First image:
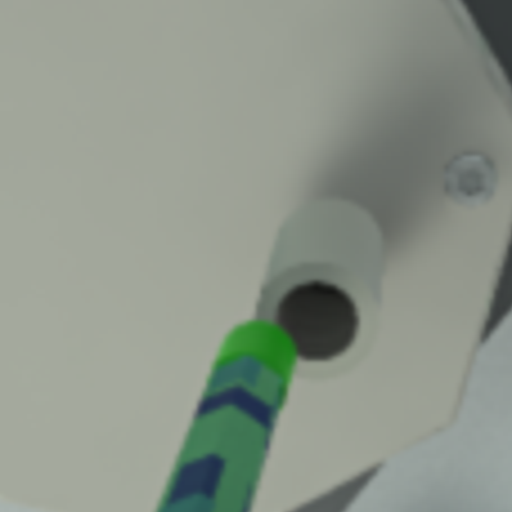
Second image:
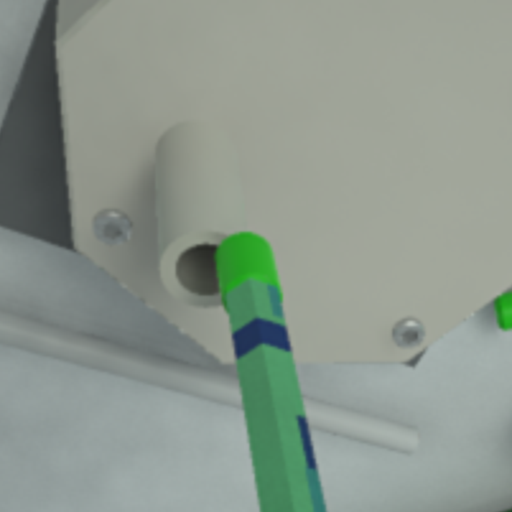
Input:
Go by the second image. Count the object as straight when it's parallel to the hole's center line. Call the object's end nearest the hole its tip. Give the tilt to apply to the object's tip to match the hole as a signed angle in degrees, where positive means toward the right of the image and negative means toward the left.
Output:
+2°
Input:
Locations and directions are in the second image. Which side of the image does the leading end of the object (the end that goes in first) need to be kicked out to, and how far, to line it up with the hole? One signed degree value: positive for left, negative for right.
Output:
-2°
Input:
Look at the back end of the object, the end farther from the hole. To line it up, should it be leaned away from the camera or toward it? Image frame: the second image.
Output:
Away
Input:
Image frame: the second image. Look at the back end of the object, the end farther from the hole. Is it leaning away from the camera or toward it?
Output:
Toward it
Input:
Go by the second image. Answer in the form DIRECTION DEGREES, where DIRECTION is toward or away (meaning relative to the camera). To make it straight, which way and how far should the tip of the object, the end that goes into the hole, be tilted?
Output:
toward 2
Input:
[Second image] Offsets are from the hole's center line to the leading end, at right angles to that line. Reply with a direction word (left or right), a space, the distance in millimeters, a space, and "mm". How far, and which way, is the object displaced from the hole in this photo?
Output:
right 5 mm
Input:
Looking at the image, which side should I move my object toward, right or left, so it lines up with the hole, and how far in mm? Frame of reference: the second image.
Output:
Left, 5 mm
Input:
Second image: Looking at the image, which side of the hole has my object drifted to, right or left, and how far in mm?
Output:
Right, 5 mm
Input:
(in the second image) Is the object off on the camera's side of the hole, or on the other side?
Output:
the camera's side
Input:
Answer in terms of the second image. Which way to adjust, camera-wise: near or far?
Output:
Far.
